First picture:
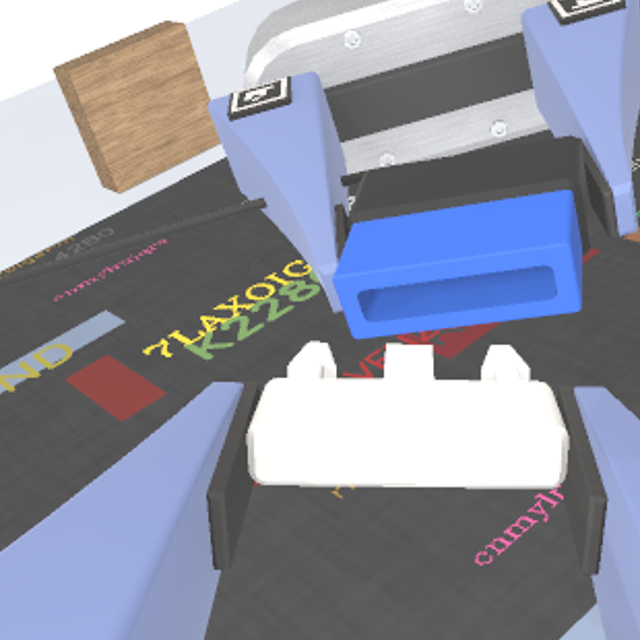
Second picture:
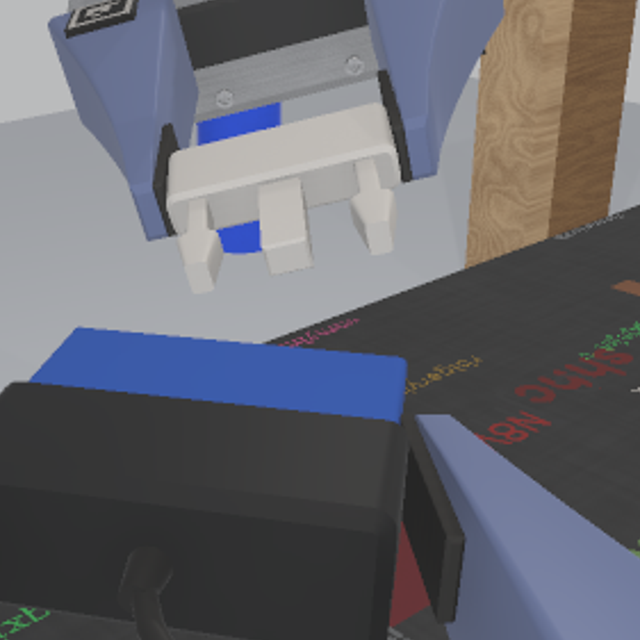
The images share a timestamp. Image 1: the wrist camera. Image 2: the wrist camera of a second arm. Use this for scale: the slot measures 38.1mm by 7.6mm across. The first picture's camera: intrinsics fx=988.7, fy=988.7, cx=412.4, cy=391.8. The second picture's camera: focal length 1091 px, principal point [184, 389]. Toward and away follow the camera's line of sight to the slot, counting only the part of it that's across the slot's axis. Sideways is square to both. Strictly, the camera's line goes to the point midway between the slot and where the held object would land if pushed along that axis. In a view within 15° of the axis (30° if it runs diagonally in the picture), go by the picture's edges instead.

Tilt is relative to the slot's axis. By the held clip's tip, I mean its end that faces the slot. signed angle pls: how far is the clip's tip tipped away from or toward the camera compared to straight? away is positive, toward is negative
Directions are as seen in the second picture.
+10°

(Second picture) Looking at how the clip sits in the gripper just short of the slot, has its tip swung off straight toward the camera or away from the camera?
Its tip has swung 10° away from the camera.

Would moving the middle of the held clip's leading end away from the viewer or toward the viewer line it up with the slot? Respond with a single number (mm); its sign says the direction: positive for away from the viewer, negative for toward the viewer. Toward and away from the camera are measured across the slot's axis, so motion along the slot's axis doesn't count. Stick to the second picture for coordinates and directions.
9

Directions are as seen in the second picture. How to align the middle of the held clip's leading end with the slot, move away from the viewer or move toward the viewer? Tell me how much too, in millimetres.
Away, 9 mm

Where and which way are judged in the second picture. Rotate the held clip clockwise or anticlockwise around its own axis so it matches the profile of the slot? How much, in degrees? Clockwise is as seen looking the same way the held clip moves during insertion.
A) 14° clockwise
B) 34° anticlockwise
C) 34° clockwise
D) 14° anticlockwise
D

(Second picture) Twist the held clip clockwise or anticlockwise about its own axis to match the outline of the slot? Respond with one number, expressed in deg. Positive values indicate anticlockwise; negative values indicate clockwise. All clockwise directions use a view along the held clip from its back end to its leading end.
14

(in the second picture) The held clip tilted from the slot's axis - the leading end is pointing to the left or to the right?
Right

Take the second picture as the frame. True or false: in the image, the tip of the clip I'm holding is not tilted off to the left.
True

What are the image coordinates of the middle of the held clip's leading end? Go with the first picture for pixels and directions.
[409, 361]

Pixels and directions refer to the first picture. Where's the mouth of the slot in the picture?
[455, 294]

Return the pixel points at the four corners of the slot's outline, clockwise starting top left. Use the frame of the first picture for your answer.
[355, 291], [552, 264], [558, 298], [365, 323]

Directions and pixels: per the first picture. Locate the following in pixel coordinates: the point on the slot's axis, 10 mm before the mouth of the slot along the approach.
[449, 325]

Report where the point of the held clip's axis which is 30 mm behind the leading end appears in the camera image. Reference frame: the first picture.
[408, 437]

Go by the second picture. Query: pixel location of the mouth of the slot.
[234, 391]

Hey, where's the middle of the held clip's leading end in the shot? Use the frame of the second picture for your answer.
[287, 258]

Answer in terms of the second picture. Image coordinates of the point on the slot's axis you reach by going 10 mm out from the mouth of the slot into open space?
[247, 363]

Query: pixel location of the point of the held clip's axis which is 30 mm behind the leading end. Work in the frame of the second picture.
[279, 164]

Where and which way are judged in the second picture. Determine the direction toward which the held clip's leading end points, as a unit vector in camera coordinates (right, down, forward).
[-0.02, 0.66, -0.75]

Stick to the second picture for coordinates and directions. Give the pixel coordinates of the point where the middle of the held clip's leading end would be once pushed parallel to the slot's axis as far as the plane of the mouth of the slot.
[250, 331]

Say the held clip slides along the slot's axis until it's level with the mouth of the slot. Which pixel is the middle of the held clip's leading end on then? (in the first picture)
[433, 255]
